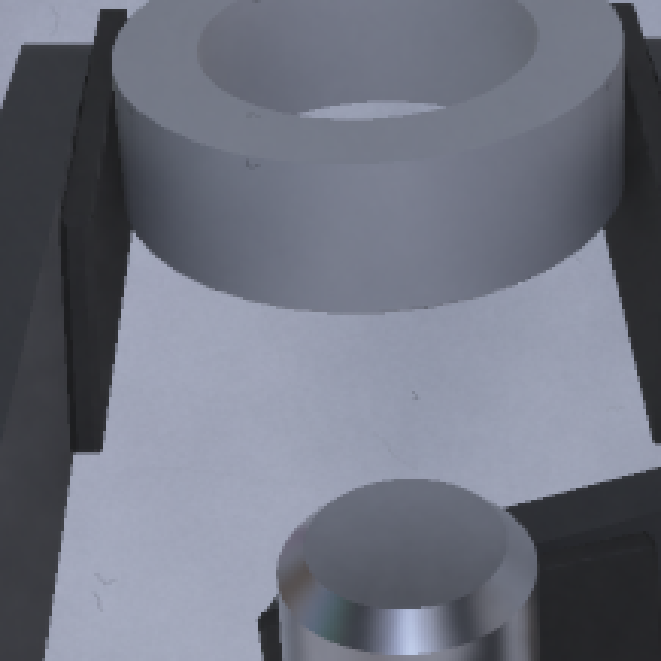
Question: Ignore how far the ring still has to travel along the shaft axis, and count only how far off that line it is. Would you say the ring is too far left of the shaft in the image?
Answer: Yes
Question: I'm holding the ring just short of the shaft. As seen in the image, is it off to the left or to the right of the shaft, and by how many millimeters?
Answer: To the left, 0.7 mm
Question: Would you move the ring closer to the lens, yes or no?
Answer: Yes
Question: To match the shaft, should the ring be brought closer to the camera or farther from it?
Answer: Closer
